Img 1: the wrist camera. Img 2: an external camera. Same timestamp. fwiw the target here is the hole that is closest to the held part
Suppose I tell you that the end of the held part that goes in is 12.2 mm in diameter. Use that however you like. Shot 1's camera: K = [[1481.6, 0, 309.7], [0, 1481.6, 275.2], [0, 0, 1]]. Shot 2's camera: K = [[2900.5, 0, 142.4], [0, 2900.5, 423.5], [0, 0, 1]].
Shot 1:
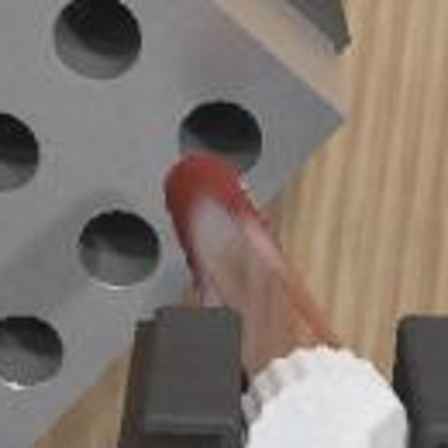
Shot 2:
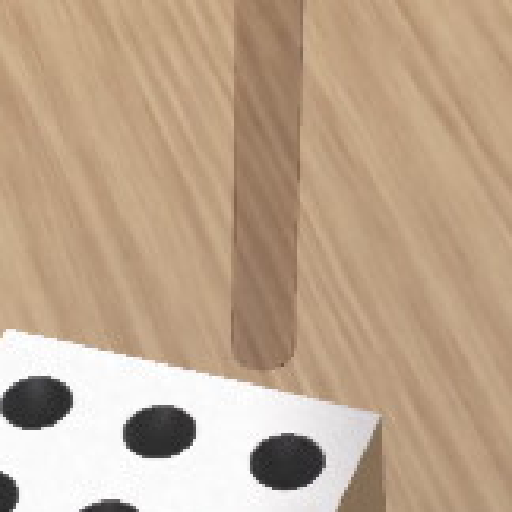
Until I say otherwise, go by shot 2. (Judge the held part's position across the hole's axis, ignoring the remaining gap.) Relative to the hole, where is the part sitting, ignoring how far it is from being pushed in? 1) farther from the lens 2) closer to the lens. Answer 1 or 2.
1
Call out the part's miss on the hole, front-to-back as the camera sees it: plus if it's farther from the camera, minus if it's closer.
+1.4 mm
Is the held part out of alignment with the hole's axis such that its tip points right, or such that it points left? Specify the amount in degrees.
Left, 5 degrees
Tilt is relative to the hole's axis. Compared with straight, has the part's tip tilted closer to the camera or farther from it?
Closer to the camera.
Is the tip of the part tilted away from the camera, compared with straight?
No
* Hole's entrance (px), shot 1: (219, 142)
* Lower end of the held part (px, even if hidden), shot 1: (201, 191)
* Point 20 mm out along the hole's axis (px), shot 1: (217, 183)
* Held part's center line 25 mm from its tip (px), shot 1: (220, 230)
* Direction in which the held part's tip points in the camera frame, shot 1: [-0.18, -0.27, 0.95]
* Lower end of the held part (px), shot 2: (262, 354)
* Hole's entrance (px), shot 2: (286, 461)
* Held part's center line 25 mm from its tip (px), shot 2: (264, 244)
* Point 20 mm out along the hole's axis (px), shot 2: (280, 391)
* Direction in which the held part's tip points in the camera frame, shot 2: [0.01, 0.81, 0.58]
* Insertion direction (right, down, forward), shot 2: [0.09, 0.69, 0.72]
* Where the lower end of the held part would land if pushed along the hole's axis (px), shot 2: (271, 457)
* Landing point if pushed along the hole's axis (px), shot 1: (206, 129)
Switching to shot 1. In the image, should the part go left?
No
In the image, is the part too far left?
Yes
